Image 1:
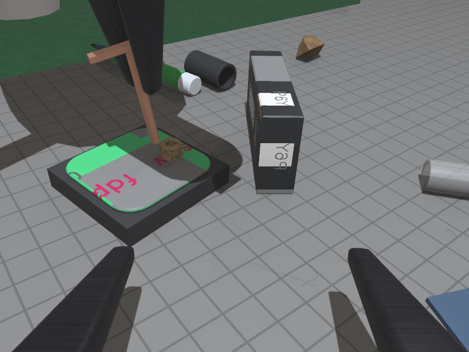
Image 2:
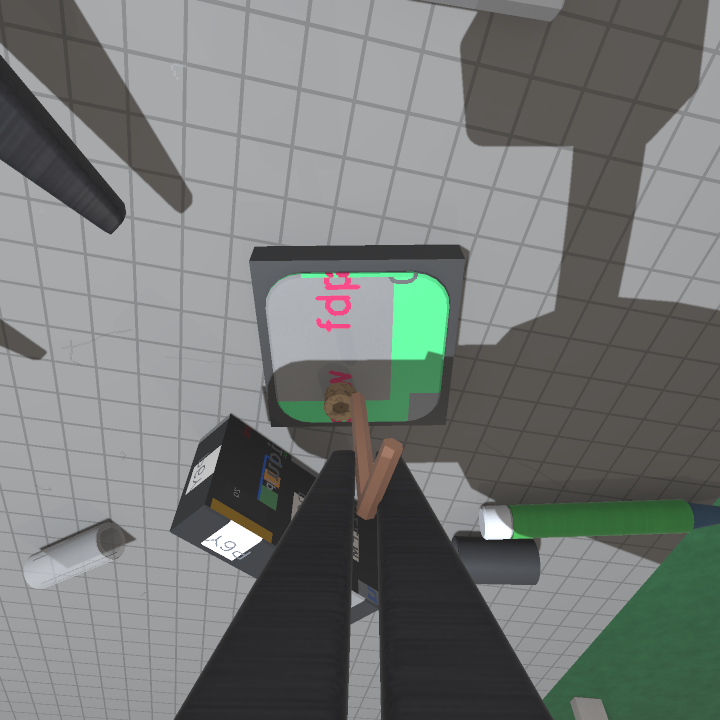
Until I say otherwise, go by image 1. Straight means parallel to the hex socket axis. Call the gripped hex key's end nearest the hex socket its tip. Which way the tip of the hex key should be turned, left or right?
It should be turned to the left.

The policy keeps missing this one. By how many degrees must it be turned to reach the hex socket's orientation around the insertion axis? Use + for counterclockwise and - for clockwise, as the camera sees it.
19°

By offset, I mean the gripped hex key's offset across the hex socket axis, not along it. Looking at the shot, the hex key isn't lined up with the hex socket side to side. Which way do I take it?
Right

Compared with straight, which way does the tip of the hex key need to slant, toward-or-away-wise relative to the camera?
Toward the camera

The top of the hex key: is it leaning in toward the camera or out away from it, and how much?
In toward the camera, 4 degrees
